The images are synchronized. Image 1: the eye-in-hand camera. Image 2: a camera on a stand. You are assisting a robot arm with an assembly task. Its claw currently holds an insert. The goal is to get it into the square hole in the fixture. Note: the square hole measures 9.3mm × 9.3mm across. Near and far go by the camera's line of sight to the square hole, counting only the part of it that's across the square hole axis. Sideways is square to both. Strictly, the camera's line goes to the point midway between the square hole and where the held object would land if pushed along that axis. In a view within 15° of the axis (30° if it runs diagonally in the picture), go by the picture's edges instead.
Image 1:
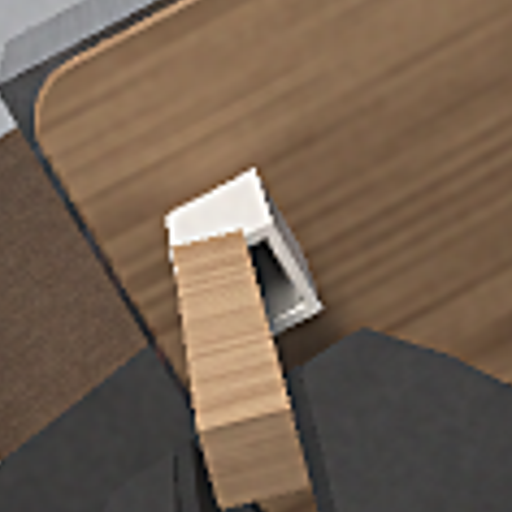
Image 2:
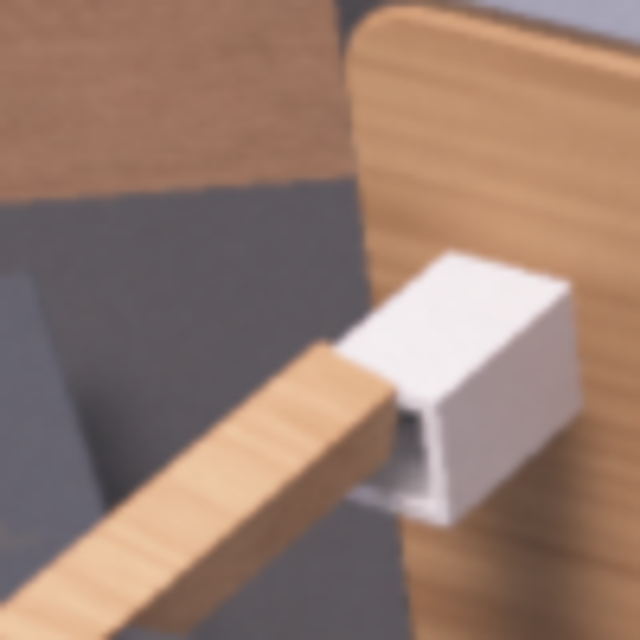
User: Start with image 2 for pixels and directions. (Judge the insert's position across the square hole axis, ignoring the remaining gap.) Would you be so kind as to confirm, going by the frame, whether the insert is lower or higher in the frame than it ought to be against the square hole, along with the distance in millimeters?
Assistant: Higher, 4.5 mm
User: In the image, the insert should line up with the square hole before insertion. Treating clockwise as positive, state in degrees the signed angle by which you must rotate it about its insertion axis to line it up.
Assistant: -14.5°
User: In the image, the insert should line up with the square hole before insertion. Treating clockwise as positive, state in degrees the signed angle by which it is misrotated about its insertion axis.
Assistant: +14.5°
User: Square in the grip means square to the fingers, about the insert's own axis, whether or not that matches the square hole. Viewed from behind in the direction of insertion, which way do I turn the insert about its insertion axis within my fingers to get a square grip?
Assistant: Anticlockwise
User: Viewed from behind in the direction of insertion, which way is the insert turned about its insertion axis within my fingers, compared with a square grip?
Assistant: Clockwise
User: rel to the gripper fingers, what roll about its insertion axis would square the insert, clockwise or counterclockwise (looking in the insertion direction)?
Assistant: counterclockwise
